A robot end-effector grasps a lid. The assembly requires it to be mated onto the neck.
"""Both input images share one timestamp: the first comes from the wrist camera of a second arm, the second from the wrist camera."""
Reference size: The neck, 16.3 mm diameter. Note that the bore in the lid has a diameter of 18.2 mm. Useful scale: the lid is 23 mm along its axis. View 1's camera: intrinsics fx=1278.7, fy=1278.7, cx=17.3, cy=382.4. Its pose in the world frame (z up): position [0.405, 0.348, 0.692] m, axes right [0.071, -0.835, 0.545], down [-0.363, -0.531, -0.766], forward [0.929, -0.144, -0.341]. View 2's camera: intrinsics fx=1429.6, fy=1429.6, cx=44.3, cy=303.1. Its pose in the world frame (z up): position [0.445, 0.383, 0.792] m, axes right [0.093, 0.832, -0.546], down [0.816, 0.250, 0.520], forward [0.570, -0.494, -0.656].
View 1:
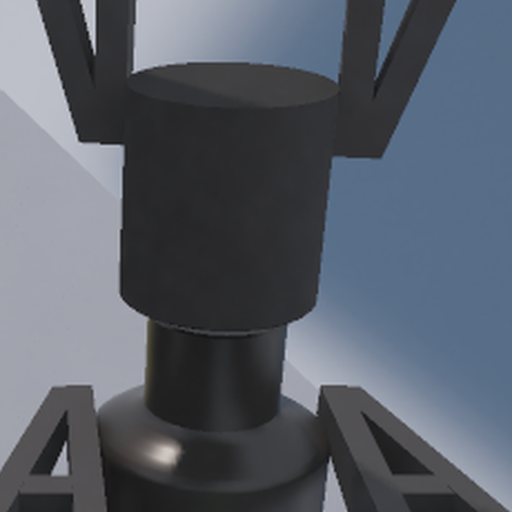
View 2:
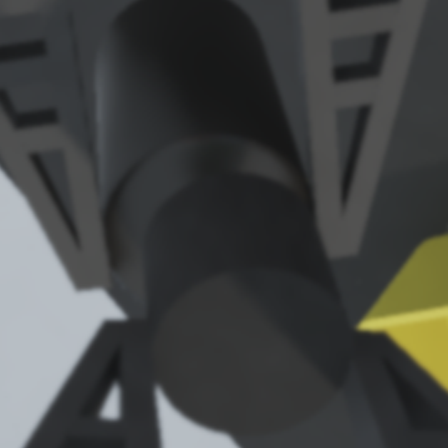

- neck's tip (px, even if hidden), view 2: [220, 291]
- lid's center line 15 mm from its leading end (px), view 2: [244, 316]
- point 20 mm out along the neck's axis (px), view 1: [230, 140]
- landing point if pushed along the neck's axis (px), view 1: [213, 337]
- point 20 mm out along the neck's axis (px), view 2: [235, 379]
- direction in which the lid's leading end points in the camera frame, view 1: [0.00, 0.90, 0.43]
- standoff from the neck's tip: 5 mm
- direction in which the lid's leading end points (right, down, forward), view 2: [0.01, -0.51, 0.86]
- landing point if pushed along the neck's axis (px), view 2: [226, 231]
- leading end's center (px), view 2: [230, 251]
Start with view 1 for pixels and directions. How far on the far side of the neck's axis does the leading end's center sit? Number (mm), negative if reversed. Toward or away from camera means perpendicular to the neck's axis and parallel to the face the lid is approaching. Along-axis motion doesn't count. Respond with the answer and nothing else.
-9
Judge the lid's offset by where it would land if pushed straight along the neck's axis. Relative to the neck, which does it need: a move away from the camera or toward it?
away
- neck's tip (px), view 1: [218, 309]
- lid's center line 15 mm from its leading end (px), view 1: [226, 160]
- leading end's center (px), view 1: [216, 294]
